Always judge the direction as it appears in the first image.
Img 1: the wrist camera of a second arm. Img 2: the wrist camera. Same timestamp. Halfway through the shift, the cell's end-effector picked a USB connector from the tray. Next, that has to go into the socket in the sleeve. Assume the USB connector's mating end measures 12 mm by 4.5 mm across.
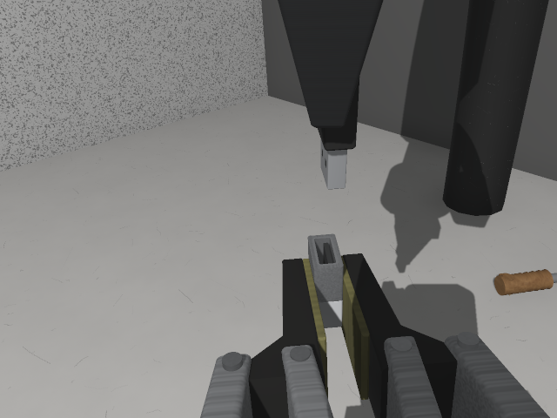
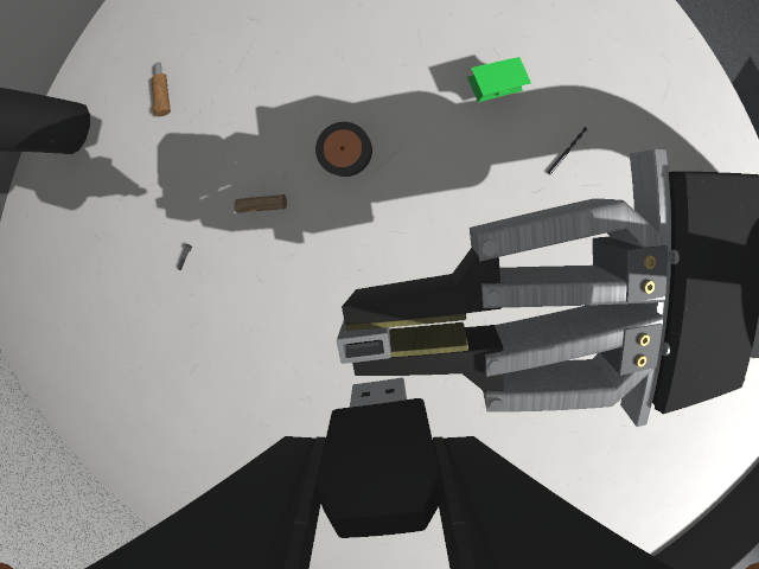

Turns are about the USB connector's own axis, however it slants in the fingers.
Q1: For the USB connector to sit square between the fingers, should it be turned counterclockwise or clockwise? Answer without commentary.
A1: clockwise
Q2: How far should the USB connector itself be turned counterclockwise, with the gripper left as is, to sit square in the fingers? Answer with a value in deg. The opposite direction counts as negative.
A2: -9
